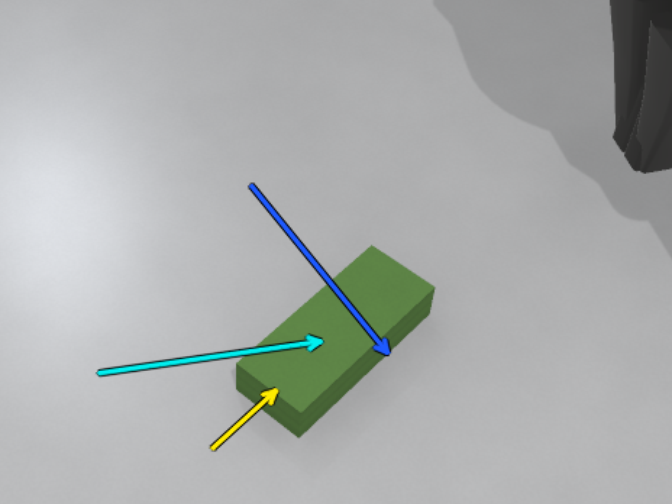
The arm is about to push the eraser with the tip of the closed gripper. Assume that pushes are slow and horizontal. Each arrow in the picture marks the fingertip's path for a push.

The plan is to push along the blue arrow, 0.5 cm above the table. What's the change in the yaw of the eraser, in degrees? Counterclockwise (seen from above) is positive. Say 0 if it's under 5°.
-59

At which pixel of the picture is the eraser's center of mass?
(336, 337)

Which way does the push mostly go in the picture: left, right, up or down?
down

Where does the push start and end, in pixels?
From (251, 185) to (387, 352)
